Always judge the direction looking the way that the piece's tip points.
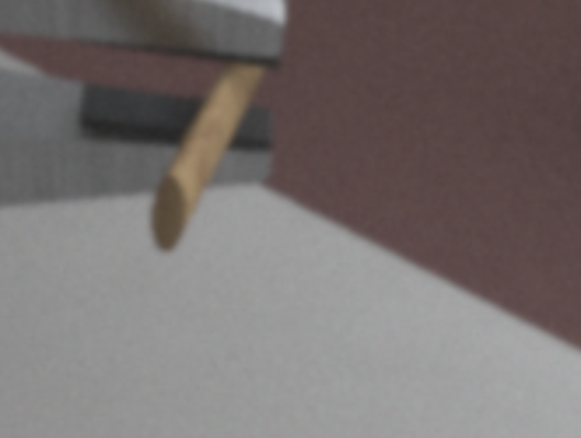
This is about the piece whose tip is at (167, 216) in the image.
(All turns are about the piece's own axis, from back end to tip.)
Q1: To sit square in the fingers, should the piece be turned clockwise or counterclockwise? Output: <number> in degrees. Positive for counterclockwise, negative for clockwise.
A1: -5
